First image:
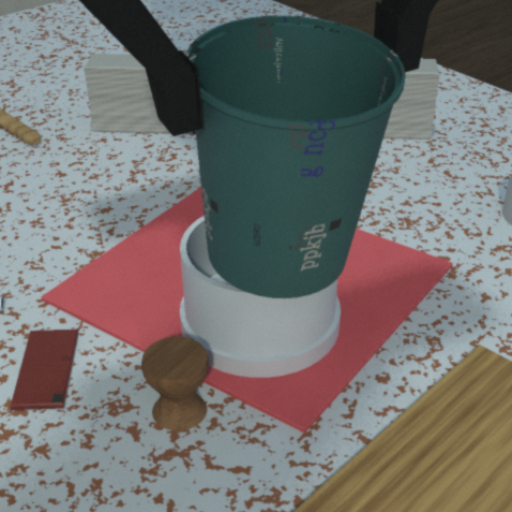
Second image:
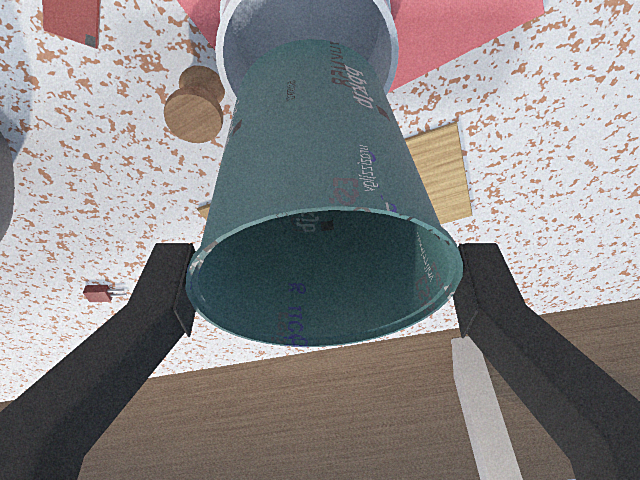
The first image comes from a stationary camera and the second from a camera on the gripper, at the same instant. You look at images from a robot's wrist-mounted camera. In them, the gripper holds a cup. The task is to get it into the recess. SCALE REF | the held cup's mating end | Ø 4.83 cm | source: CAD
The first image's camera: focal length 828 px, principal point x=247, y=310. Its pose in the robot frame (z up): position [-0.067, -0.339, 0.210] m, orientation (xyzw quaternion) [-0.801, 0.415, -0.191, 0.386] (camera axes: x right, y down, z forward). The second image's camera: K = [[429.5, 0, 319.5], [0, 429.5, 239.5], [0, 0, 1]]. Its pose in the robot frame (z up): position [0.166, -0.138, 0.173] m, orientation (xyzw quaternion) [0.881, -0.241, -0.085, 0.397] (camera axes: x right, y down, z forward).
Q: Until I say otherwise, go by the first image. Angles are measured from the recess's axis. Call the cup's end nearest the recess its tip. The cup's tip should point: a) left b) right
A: b
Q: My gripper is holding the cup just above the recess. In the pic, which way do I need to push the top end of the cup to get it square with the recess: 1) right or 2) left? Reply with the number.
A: 2
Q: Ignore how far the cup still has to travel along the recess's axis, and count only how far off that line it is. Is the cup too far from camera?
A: No
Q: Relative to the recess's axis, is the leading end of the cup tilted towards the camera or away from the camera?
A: away
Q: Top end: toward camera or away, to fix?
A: away
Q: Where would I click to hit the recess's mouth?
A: x=259, y=244
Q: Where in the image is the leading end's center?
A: x=277, y=251
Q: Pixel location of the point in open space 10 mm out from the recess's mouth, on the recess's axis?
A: x=259, y=221
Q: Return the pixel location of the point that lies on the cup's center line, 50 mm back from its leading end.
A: x=289, y=125
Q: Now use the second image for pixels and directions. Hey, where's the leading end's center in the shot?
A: x=310, y=109
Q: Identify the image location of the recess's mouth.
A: x=308, y=64
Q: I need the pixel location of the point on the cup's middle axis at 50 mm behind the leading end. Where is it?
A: x=320, y=227
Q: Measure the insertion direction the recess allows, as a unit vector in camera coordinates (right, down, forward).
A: [-0.04, -0.74, 0.67]
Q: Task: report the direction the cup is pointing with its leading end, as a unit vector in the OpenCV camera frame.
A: [-0.06, -0.81, 0.59]
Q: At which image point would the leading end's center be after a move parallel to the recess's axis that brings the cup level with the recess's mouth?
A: x=310, y=101
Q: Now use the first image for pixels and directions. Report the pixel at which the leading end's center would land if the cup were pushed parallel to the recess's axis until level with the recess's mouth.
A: x=276, y=262
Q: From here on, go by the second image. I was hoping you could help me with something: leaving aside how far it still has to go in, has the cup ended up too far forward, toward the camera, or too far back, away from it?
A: back
